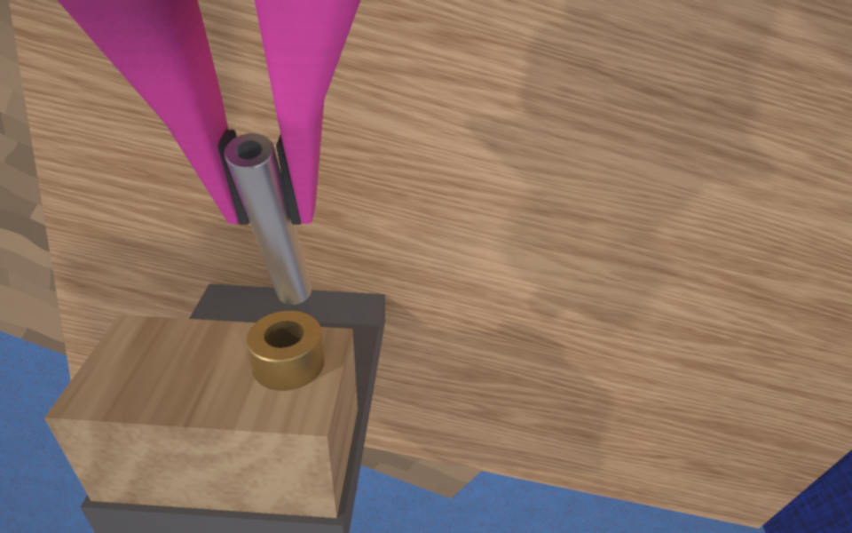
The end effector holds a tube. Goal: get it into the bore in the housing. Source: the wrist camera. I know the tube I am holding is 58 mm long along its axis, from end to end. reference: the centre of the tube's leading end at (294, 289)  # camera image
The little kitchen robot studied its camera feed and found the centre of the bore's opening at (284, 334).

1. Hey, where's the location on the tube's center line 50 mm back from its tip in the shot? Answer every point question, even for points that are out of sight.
(257, 175)
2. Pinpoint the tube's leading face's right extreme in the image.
(311, 285)
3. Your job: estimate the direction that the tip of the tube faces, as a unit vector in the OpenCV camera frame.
[-0.03, 0.54, 0.84]
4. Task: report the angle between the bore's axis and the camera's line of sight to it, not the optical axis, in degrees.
47.5 deg
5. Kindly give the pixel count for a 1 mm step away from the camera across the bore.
2.2
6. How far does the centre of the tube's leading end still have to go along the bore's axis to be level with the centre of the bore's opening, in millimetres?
15.8 mm
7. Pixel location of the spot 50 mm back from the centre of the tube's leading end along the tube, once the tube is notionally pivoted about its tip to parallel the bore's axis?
(271, 127)
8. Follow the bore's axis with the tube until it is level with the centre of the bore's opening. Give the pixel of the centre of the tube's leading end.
(299, 329)
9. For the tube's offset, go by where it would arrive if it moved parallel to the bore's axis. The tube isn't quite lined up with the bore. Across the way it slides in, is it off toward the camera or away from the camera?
away
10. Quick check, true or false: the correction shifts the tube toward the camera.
True
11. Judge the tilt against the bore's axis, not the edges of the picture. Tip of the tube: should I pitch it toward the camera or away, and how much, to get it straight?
Toward, 20.3°
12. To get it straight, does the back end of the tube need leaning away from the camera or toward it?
Away from the camera
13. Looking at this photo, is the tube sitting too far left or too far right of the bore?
It's sitting too far right.
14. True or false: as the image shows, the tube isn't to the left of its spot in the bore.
True
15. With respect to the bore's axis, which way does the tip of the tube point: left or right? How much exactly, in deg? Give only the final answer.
right, 5.5 deg
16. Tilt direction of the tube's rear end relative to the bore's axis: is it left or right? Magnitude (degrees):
left, 5.5 deg
